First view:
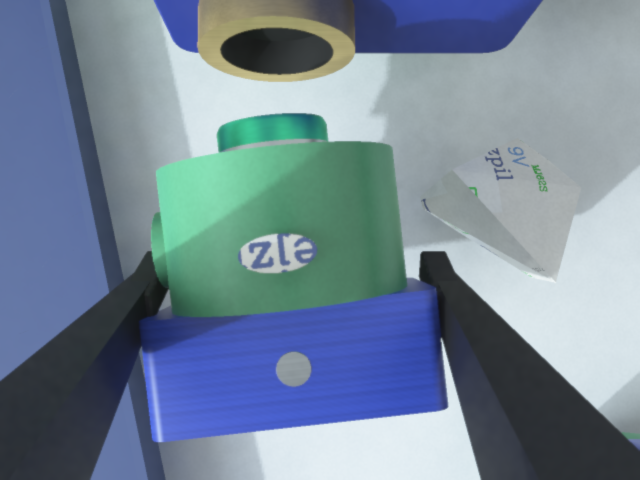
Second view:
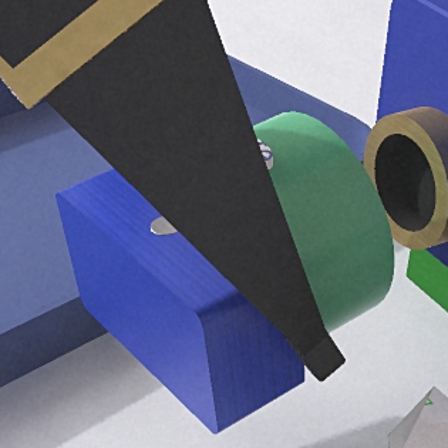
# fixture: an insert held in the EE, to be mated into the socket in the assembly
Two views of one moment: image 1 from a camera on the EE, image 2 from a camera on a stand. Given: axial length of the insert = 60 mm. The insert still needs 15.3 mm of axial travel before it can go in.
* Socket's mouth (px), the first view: (277, 53)
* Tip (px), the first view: (271, 124)
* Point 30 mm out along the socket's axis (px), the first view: (277, 191)
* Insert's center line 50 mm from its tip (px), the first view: (297, 356)
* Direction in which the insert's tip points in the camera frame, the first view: [-0.11, -0.99, -0.02]
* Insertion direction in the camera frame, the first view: [-0.01, -0.99, 0.11]
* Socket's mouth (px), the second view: (404, 183)
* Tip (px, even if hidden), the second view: (348, 200)
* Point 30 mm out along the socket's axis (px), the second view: (300, 213)
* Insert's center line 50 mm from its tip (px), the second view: (173, 290)
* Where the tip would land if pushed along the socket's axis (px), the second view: (400, 185)
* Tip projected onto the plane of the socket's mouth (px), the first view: (271, 55)
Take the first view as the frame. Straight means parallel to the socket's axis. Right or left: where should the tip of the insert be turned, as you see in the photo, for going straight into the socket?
right
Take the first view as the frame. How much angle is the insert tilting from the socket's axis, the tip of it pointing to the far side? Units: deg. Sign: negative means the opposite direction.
-7
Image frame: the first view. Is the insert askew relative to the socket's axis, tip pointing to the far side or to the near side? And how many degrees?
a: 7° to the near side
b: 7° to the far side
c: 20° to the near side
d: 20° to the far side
a
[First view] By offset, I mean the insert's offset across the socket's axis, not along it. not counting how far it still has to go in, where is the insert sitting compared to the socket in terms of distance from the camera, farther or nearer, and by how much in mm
farther, 1.5 mm
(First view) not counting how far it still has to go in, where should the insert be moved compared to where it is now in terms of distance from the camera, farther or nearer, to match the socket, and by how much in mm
nearer, 1.5 mm
